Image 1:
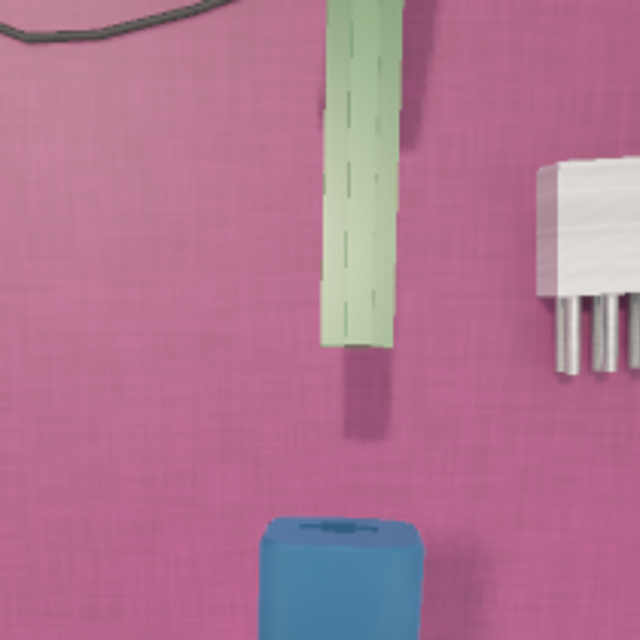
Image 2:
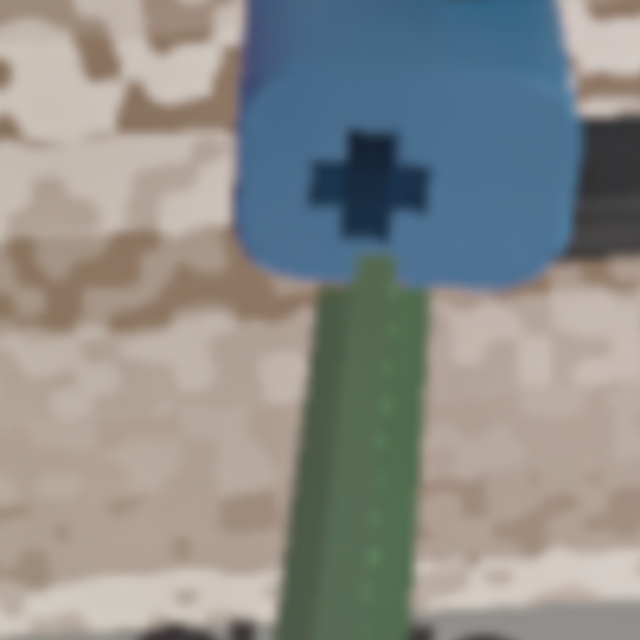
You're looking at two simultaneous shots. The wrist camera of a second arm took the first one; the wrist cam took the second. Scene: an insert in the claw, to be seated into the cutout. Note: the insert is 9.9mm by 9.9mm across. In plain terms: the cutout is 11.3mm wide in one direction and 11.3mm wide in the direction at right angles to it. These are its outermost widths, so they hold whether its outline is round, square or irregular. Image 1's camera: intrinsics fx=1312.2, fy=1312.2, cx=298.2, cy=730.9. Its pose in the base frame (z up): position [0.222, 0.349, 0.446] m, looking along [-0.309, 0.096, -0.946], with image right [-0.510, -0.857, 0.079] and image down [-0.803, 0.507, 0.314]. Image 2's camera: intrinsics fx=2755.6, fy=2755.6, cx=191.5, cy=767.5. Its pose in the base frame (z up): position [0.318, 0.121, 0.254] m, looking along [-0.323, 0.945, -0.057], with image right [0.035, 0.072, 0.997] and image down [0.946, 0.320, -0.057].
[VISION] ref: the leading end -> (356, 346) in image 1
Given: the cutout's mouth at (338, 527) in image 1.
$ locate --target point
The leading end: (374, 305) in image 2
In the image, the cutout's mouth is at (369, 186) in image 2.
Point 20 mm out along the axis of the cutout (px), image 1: (344, 384)
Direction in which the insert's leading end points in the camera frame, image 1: [-0.01, 0.97, 0.23]
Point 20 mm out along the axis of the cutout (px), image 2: (371, 290)
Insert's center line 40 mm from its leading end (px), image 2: (348, 576)
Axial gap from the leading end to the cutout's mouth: 25.0 mm
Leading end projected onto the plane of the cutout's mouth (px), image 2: (371, 172)
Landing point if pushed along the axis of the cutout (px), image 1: (348, 527)
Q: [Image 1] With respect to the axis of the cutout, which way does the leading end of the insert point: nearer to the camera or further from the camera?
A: Nearer
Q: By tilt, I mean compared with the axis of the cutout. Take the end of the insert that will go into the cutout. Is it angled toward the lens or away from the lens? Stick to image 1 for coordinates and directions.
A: Toward the lens
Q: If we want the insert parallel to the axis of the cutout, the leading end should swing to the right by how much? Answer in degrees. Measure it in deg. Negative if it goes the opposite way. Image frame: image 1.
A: -1
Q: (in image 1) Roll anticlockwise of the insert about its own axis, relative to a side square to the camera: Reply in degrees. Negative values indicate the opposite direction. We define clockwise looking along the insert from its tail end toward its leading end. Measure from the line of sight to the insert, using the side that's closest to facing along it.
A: 2
